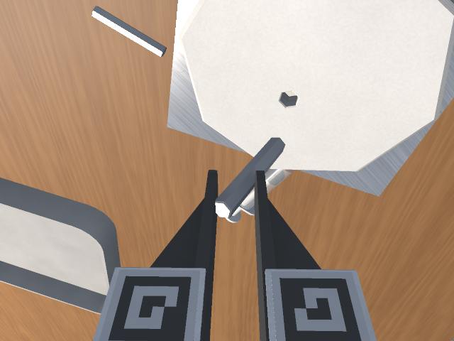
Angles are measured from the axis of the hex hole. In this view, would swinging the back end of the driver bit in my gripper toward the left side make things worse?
Yes
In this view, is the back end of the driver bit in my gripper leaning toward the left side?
Yes
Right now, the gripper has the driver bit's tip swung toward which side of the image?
Right
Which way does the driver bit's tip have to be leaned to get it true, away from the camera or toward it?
Toward
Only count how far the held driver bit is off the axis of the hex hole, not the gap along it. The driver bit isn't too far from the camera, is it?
Yes, it is.
